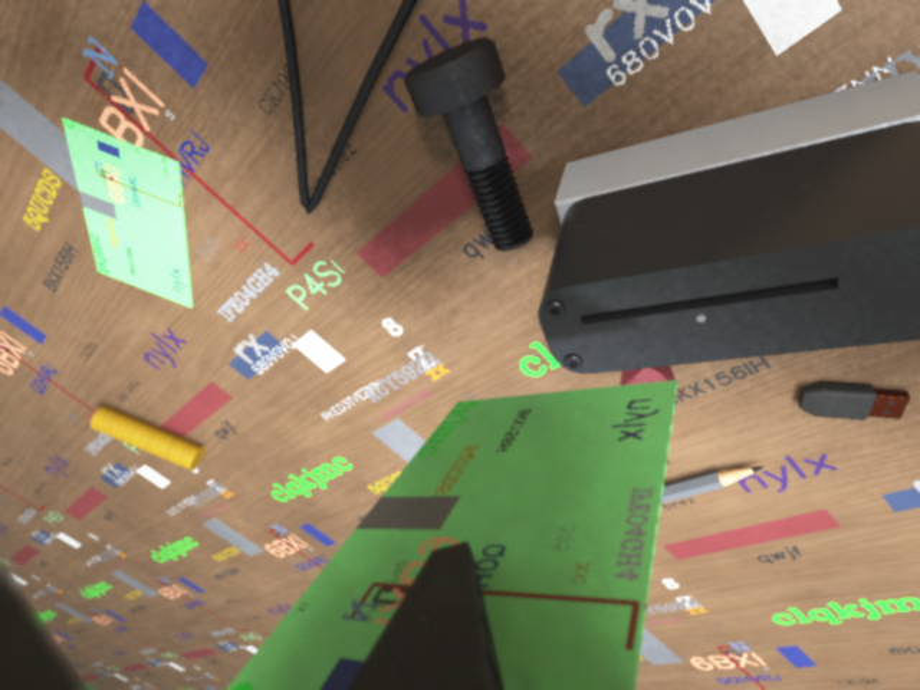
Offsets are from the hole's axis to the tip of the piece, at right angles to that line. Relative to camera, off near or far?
Far
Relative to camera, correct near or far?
Near
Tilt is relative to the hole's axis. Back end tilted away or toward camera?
toward
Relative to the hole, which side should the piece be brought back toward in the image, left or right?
Right
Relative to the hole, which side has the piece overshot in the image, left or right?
Left
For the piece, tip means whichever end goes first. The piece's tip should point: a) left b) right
a
